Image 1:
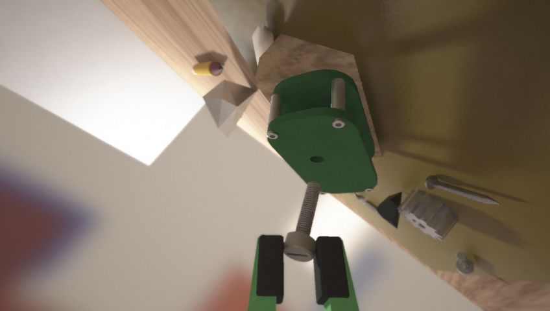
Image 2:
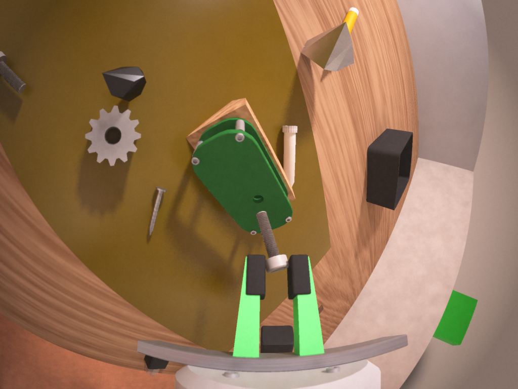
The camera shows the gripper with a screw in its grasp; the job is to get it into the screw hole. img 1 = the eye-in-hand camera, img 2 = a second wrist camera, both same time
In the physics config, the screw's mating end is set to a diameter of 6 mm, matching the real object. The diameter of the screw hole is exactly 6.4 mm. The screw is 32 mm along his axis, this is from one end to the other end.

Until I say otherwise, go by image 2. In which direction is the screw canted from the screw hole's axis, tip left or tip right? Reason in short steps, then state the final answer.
Tip at [261, 213]
30 mm back along its center line: [277, 266]
If it were straight, that would be at [266, 261]
The difference has a component of 10.8 px right
At about 2.15 px/mm, that's 10.8 / 2.15 = 5.0 mm
Its rear end leans asin(5.0 / 30) = 10° that way, so its tip points left
Final answer: Left
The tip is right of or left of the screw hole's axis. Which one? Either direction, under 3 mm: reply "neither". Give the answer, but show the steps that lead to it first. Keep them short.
Tip at [261, 213], screw hole at [258, 199]
Gap along the axis ≈ 12.5 mm
Pushed straight in, it lands at [259, 198]
Its miss has a component of 1.4 px right
Scale that way ≈ 1.7 px/mm
Offset = 1.4 / 1.7 = 0.8 mm
Final answer: neither
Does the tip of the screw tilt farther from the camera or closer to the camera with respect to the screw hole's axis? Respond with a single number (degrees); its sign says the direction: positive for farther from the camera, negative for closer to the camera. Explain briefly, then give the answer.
If it were straight, the screw would be seen about 46° from end-on
It's seen about 64° from end-on
Its rear end leans 64 - 46 = 18° farther from the camera, so its tip points closer to the camera
Final answer: -18
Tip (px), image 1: [314, 185]
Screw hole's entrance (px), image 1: [317, 159]
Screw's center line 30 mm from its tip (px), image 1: [298, 250]
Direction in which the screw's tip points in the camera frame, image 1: [0.29, -0.69, 0.67]
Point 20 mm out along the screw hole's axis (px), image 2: [260, 224]
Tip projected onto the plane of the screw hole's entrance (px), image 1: [315, 159]
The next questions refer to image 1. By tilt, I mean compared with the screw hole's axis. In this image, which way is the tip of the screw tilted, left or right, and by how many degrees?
Right, 9 degrees
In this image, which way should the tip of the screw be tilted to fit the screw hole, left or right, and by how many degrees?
Left, 9 degrees
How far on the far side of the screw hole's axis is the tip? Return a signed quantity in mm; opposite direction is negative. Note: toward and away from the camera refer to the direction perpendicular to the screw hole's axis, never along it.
0.4
